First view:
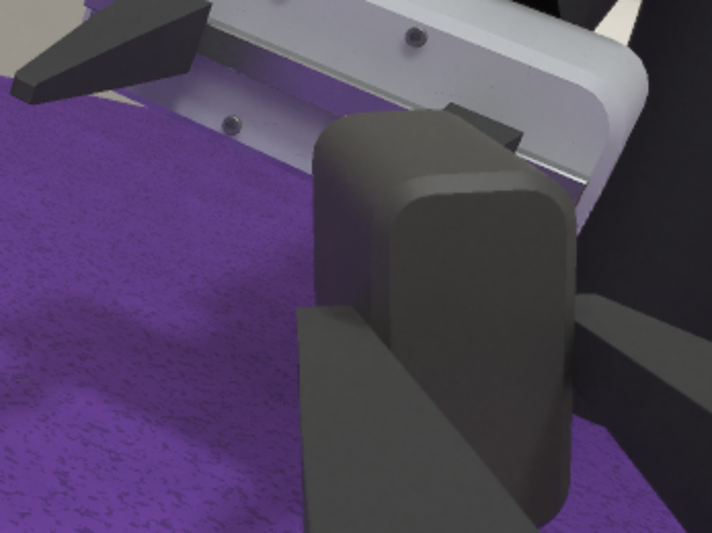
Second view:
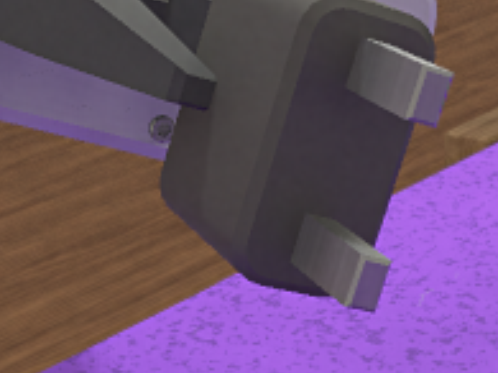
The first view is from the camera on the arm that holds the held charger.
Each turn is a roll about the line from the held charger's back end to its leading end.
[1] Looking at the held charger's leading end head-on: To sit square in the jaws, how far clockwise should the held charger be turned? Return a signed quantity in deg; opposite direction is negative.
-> 0

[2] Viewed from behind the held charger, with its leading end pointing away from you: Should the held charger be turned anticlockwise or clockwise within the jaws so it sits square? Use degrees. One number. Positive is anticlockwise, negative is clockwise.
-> 0

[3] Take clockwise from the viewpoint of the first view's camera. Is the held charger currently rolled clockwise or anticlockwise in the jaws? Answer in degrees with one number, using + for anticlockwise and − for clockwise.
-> 0

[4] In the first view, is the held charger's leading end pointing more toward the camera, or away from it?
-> Away
